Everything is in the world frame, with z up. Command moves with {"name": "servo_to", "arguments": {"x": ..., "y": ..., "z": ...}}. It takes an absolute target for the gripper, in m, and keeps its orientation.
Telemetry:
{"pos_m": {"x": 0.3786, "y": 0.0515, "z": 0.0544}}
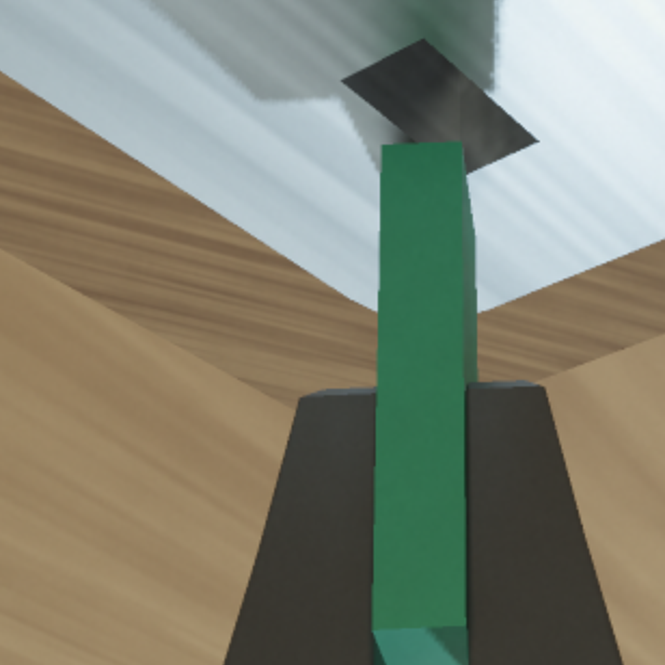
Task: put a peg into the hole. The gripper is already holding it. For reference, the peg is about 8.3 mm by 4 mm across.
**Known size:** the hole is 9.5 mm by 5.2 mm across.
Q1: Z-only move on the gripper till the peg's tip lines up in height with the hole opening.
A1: {"name": "servo_to", "arguments": {"x": 0.3786, "y": 0.0515, "z": 0.0528}}
